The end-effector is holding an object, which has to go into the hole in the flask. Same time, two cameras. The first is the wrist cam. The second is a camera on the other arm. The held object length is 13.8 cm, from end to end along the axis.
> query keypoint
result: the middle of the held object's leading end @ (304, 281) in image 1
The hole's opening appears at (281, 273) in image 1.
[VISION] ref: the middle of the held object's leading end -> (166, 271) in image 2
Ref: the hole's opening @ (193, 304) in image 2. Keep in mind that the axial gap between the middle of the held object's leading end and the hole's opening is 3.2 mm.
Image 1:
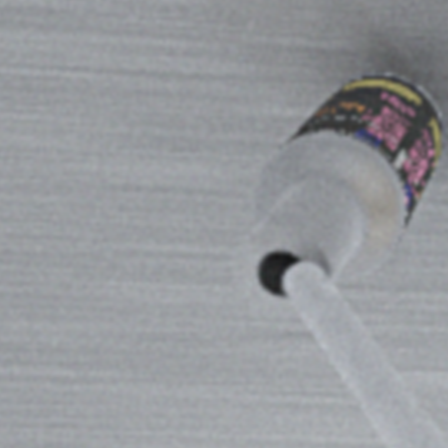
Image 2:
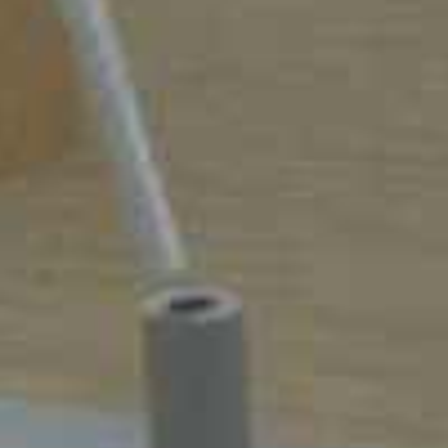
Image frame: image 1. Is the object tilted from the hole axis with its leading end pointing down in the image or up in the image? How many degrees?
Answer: Up, 9°
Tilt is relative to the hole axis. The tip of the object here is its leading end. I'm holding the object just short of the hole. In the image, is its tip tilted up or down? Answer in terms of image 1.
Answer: Up
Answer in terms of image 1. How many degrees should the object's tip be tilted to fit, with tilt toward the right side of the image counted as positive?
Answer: 20°
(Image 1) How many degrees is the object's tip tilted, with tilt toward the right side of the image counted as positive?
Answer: -20°
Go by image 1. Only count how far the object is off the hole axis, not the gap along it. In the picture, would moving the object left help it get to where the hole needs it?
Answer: Yes
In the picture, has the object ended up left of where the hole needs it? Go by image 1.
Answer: No
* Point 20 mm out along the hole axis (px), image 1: (251, 315)
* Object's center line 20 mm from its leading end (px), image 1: (349, 346)
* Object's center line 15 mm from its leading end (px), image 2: (122, 132)
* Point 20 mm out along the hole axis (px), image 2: (181, 115)
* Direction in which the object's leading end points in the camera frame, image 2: [0.30, 0.95, 0.08]
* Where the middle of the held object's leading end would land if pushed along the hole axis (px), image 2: (168, 301)
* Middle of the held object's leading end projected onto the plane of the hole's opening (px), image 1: (308, 275)
